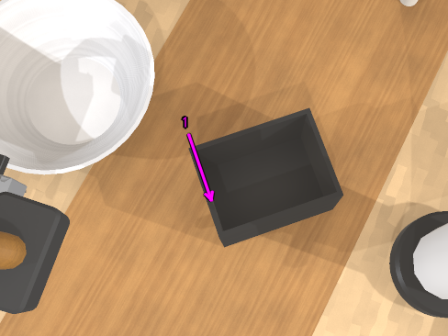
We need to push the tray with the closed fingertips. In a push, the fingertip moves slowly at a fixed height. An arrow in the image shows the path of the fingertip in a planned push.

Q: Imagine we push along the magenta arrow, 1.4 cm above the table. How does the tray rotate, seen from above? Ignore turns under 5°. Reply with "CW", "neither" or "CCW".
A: CCW

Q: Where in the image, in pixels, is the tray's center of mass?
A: (264, 182)

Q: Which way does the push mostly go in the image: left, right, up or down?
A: down

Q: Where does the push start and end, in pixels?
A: From (188, 134) to (211, 199)
